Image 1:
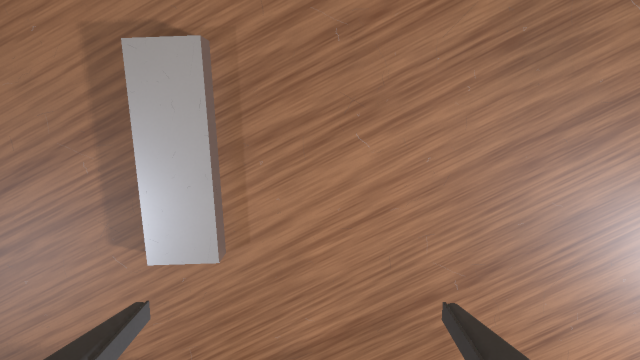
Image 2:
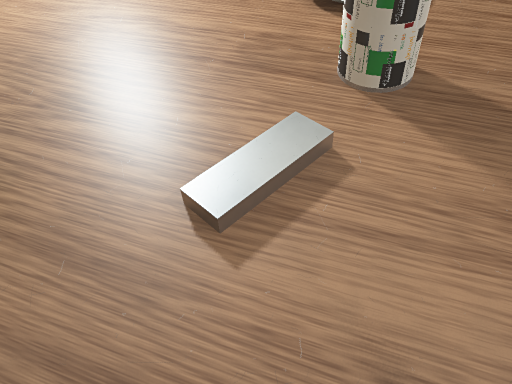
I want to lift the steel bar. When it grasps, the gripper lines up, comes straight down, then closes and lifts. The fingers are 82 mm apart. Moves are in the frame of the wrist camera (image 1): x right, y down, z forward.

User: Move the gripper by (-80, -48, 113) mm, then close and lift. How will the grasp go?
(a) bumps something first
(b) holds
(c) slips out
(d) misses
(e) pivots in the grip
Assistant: b

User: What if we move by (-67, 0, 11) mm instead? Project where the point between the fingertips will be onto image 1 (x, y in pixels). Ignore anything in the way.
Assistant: (83, 298)

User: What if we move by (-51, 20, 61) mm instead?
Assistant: (187, 310)

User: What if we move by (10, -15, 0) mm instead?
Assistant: (329, 255)

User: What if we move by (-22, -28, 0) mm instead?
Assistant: (216, 210)

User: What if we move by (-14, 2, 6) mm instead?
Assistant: (251, 308)
